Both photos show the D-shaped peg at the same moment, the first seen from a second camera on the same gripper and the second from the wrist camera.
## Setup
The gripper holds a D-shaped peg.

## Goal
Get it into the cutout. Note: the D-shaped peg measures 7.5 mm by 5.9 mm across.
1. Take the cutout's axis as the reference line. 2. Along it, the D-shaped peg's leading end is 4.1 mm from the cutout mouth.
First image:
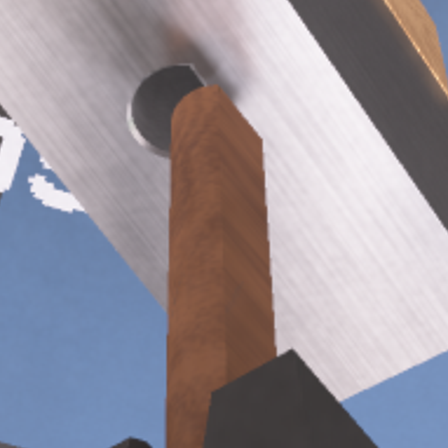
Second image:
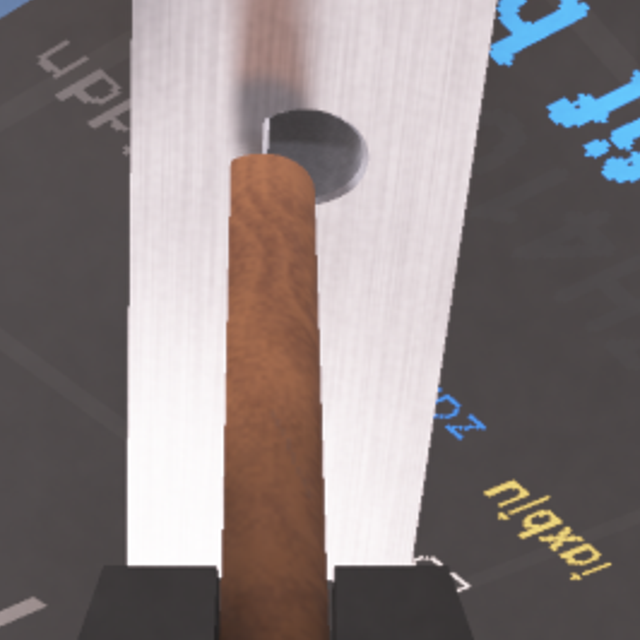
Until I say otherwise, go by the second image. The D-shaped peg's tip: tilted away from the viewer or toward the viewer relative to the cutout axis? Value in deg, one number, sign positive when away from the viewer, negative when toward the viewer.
-0.7
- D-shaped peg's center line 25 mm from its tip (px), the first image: (223, 331)
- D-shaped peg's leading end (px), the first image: (218, 125)
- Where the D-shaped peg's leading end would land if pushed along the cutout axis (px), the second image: (261, 154)
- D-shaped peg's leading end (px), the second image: (261, 193)
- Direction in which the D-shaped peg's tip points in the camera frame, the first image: [0.01, -0.43, 0.90]
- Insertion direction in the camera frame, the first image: [0.00, -0.44, 0.90]
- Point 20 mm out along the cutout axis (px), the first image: (185, 265)
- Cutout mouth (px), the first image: (183, 112)
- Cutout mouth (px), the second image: (304, 158)
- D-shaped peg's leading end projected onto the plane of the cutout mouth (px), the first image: (217, 97)

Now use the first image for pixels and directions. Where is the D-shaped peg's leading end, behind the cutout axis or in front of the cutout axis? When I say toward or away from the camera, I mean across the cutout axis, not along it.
In front

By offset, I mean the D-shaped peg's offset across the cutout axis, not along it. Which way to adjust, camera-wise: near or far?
Far.
